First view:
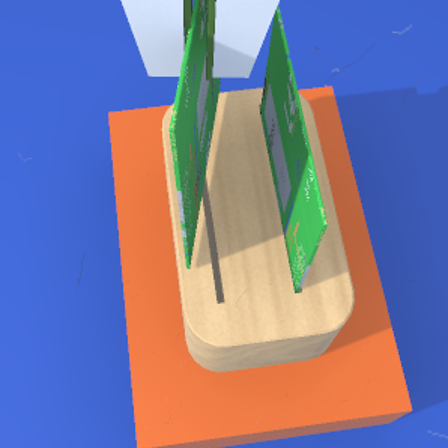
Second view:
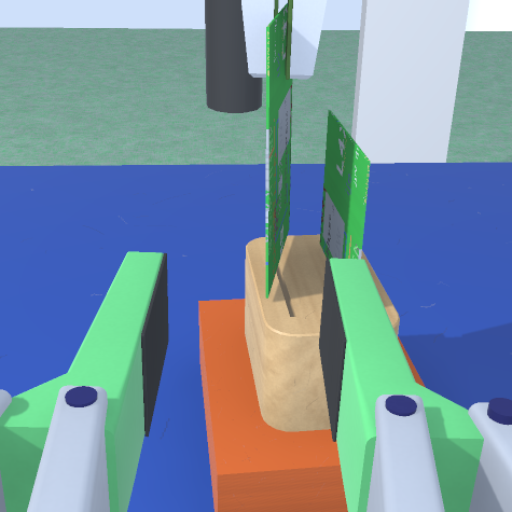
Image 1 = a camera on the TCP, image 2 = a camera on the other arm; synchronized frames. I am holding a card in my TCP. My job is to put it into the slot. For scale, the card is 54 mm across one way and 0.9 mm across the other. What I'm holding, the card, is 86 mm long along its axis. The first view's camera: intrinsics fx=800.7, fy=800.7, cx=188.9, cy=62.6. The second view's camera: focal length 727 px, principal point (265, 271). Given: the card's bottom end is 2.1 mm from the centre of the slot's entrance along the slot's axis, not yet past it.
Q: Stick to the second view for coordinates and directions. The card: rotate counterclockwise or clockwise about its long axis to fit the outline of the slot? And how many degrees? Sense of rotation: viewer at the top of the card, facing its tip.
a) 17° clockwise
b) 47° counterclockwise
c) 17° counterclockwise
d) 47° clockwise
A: c
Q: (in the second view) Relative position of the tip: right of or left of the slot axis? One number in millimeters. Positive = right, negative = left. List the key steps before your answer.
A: Tip at (278, 260), slot at (280, 276)
Gap along the axis ≈ 2.1 mm
Pushed straight in, it lands at (278, 266)
Its miss has a component of 2.3 px left
Scale that way ≈ 2.8 px/mm
Offset = 2.3 / 2.8 = 0.8 mm
Answer: -0.8
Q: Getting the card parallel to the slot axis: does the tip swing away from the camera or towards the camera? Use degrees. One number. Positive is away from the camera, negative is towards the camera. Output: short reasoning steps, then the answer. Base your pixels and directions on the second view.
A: Tip at (278, 260)
50 mm back along its center line: (280, 125)
If it were straight, that would be at (283, 125)
The difference has a component of 0.5 px towards the camera
At about 0.89 px/mm, that's 0.5 / 0.89 = 0.6 mm
Its top leans asin(0.6 / 50) = 1° that way, so its tip points away from the camera
Answer: -1
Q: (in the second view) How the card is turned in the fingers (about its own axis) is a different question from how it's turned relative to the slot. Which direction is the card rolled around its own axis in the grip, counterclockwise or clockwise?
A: Clockwise
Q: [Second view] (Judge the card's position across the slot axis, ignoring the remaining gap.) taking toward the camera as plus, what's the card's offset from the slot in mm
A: -7.6 mm
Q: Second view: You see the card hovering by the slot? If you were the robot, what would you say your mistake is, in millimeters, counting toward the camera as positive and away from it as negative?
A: -7.6 mm
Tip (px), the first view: (204, 172)
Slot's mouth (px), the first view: (206, 201)
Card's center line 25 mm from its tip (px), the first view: (202, 135)
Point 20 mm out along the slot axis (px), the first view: (207, 173)
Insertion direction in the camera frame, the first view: [0.01, 0.50, 0.86]
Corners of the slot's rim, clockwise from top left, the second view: (266, 242), (272, 242), (296, 316), (290, 316)
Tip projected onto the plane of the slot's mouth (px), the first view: (204, 175)
